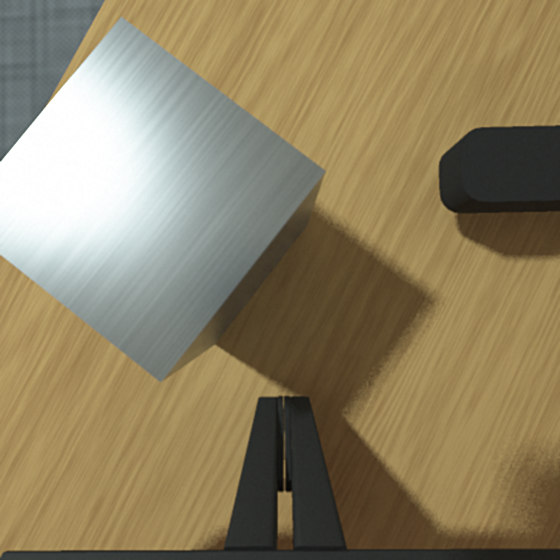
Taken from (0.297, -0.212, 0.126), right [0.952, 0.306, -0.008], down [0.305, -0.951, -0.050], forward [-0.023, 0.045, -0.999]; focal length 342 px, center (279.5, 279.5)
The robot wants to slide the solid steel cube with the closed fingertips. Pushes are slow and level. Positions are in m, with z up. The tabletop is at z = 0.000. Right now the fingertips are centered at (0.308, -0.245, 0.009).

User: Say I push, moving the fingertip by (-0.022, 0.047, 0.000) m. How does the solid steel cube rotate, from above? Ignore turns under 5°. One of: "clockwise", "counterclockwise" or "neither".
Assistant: counterclockwise

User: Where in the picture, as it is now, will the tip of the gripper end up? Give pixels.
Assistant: (263, 249)
